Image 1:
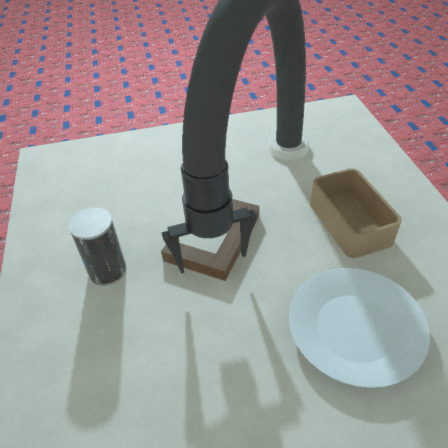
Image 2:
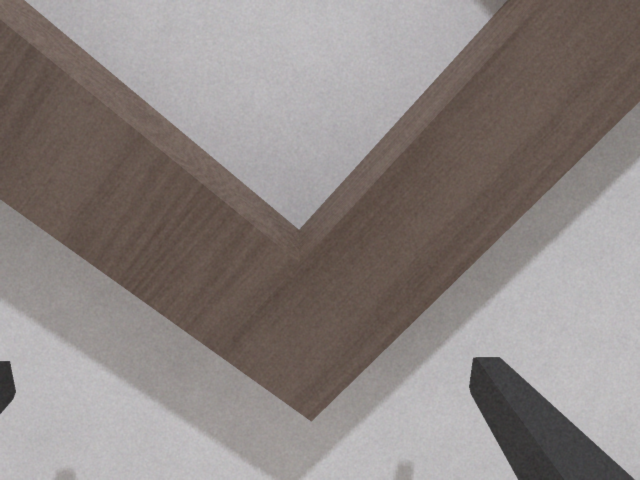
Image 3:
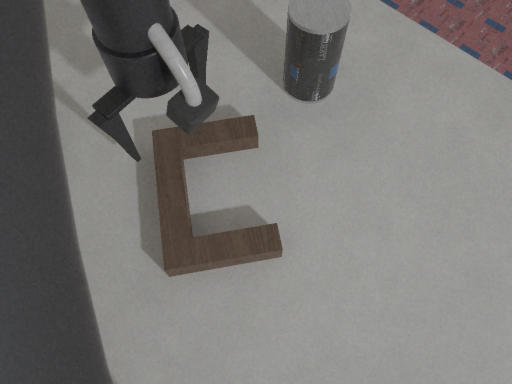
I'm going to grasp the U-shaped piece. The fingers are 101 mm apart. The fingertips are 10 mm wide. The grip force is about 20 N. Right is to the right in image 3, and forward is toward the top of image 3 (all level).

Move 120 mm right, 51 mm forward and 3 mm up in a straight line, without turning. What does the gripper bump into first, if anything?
The can
